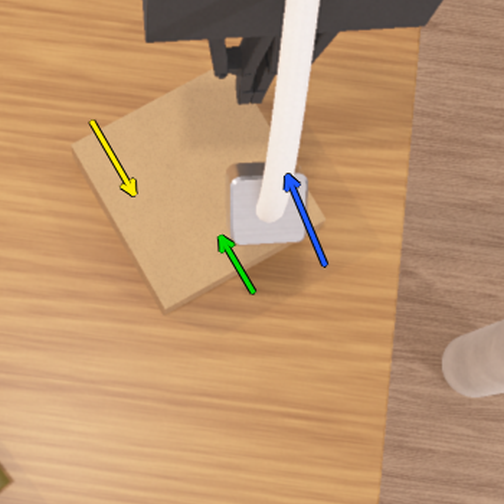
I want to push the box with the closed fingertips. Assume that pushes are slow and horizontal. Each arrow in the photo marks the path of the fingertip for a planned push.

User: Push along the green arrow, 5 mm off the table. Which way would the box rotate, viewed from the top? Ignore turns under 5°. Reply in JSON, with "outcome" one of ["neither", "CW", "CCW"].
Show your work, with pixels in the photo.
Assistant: The push goes from (253, 291) to (221, 237).
In the photo, it goes mostly up.
The center of mass is at (196, 188). Projected to the push's height, it's at (195, 192).
The push's line passes through the center of mass.
Pushing up, through the center of mass, slides it with almost no turn.
Answer: {"outcome": "neither"}
